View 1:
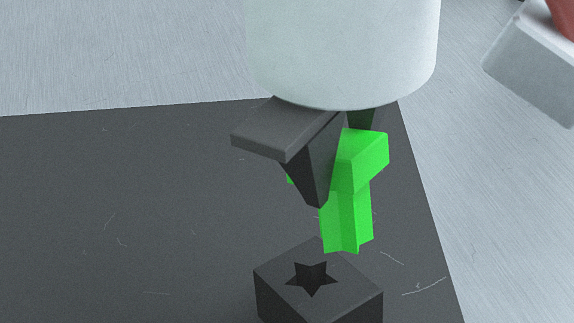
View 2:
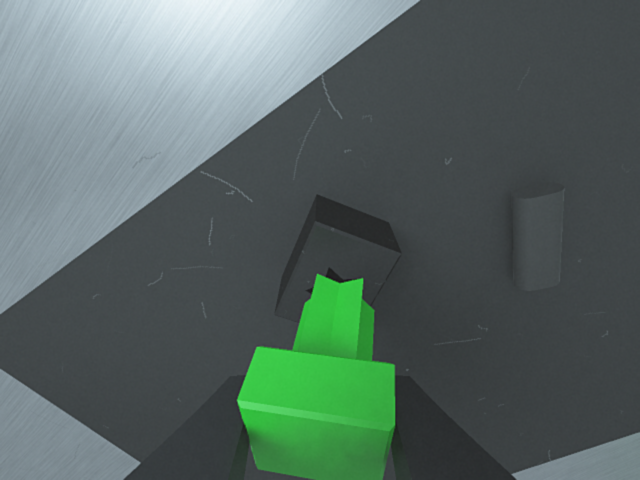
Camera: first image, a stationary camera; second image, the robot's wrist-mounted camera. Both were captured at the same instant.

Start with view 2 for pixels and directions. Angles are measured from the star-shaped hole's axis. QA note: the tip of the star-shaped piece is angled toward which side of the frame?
Right

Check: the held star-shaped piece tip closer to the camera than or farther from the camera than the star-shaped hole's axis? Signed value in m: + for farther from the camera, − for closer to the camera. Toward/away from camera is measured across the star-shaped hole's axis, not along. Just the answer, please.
-0.0192

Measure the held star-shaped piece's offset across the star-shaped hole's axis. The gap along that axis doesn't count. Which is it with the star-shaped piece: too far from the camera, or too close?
Too close to the camera, 19.2 mm.

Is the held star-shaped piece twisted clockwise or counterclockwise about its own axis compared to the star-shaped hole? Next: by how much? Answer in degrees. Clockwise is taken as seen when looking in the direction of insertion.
22 degrees counterclockwise

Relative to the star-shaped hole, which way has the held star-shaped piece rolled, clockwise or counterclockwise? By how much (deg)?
22 degrees counterclockwise

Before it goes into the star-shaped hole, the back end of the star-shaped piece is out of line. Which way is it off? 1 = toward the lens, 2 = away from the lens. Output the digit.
2

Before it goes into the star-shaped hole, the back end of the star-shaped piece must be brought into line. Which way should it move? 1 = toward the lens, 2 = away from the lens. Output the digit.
1

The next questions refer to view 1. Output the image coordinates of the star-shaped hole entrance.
[311, 277]

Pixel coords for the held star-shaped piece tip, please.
[345, 242]

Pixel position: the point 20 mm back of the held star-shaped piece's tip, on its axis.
[341, 203]

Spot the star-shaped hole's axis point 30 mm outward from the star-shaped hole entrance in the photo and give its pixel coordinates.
[308, 230]

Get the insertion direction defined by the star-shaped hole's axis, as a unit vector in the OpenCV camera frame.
[0.06, 0.81, 0.58]

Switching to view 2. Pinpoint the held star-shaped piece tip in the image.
[339, 298]

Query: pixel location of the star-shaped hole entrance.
[336, 292]

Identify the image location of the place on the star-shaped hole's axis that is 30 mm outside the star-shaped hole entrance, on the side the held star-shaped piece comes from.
[338, 339]

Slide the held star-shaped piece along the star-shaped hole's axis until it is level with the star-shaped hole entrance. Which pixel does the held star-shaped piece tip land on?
[336, 255]

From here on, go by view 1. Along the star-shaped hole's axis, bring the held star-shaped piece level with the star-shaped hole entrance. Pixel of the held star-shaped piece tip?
[346, 290]

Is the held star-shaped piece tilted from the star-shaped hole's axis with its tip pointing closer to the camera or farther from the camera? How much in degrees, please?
12 degrees closer

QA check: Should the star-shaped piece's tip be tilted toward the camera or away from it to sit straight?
The tip should be tilted 12° away from the camera.
